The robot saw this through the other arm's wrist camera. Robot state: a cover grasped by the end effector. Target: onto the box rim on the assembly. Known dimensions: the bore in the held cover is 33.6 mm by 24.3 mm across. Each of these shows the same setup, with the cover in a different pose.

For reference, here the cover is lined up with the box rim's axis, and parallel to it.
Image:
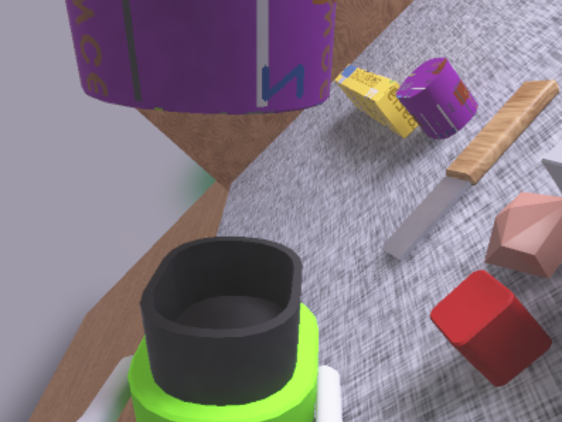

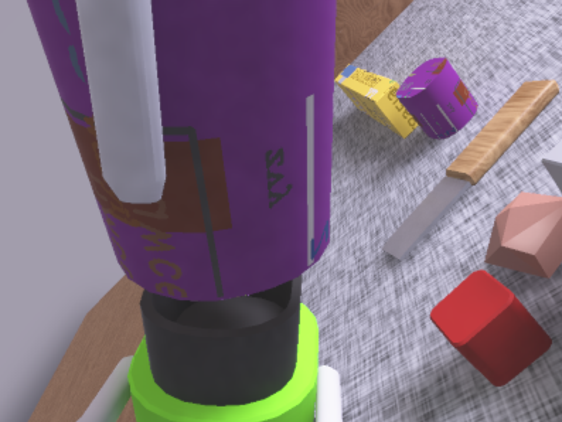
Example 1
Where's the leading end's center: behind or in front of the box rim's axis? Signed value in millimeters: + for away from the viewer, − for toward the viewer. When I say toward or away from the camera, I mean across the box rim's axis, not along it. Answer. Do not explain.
-2.9
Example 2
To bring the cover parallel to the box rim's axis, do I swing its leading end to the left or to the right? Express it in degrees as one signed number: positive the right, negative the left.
-5
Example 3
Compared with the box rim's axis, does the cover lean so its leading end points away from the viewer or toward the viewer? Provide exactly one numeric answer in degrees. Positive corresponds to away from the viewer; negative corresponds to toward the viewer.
10
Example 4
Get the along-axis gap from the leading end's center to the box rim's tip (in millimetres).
11.8

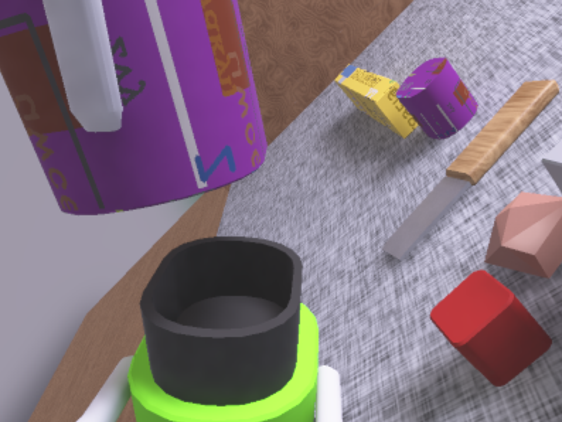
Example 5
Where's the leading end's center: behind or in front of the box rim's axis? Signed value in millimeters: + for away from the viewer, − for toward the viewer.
5.4
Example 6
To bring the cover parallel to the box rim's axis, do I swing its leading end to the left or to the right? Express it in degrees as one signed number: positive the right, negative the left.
-12
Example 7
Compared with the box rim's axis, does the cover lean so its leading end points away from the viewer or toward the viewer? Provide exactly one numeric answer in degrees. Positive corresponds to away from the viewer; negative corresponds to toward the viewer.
-7
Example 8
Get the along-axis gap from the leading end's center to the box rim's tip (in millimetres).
15.2

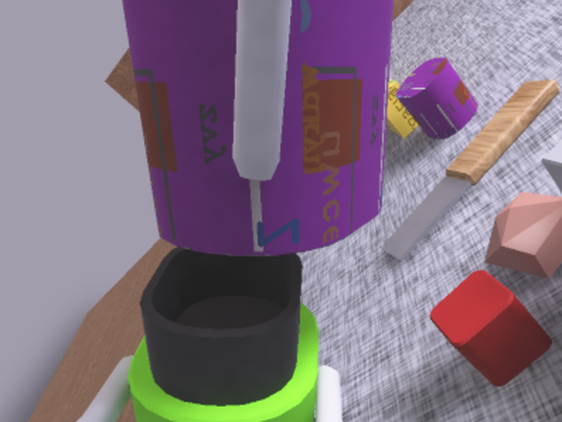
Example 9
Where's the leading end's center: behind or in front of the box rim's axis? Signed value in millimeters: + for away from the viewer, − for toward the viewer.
1.9
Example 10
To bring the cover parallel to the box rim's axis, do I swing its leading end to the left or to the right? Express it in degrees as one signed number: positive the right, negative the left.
-3
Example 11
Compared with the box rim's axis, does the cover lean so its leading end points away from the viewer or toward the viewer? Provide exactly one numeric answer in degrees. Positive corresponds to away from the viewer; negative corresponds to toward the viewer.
-7
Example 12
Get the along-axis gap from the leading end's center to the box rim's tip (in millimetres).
9.6

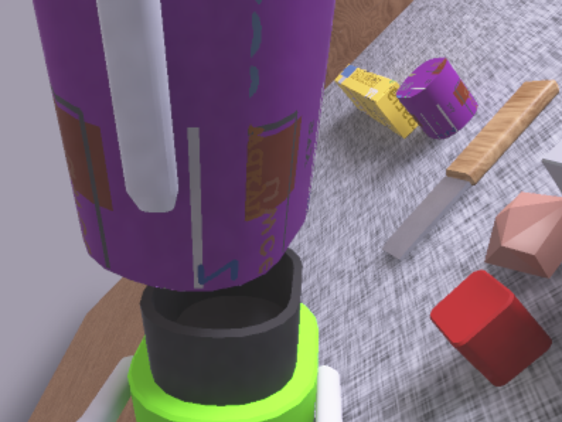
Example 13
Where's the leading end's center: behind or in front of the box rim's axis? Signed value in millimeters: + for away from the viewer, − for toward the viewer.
2.8
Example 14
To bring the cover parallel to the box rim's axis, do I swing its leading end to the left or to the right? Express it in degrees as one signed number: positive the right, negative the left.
3
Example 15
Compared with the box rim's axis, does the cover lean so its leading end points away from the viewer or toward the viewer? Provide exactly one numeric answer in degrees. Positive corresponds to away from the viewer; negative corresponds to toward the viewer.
8
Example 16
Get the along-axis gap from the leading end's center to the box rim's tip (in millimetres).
9.0
